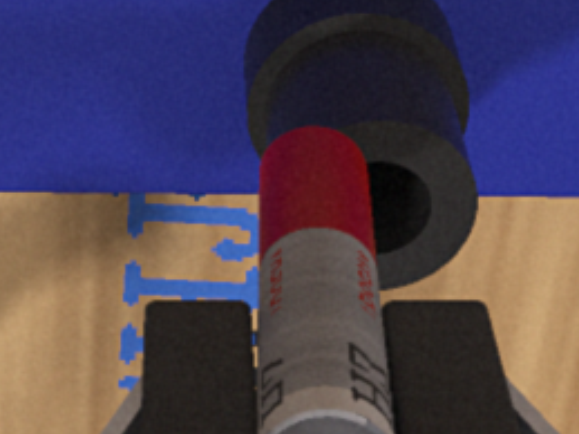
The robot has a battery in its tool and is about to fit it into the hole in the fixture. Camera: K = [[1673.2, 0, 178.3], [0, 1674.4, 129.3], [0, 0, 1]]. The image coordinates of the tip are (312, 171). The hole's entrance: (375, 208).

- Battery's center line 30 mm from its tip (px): (321, 355)
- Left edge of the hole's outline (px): (319, 217)
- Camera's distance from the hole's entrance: 17.0 cm
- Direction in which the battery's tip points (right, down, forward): [0.05, -0.48, 0.88]
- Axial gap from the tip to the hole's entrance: 2.2 mm
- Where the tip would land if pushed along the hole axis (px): (311, 159)
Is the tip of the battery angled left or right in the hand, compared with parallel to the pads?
Right
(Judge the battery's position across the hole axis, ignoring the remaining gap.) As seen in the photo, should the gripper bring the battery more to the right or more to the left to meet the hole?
It should bring it more to the right.
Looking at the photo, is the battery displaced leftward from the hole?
Yes
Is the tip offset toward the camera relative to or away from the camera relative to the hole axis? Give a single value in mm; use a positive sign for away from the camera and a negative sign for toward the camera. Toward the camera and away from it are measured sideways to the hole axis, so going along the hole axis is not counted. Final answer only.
-6.9
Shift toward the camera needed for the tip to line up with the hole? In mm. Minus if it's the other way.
-6.9
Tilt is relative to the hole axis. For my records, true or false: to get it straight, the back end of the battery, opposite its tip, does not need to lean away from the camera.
False
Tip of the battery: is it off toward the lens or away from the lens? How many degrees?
Away from the lens, 2.5°
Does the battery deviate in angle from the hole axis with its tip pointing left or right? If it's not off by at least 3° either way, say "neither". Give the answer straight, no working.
neither
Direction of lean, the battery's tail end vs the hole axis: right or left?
Left
